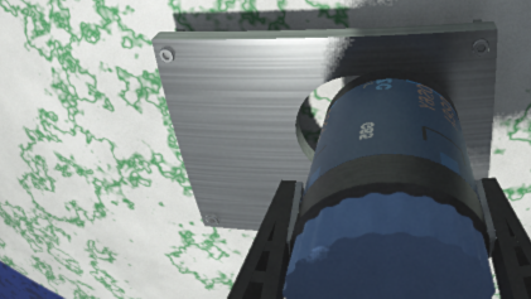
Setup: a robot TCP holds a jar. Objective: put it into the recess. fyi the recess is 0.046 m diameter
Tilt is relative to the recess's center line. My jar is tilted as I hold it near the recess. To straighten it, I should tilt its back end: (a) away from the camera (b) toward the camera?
a
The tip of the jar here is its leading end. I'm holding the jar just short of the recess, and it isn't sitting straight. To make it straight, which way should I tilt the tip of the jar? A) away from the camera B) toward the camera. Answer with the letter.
B
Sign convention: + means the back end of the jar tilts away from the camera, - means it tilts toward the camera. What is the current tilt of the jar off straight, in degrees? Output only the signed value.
-5
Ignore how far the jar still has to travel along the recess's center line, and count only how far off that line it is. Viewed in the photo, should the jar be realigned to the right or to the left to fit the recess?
Left
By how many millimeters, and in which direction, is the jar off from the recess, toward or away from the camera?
6.2 mm toward the camera
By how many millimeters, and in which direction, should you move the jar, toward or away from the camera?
6.2 mm away from the camera
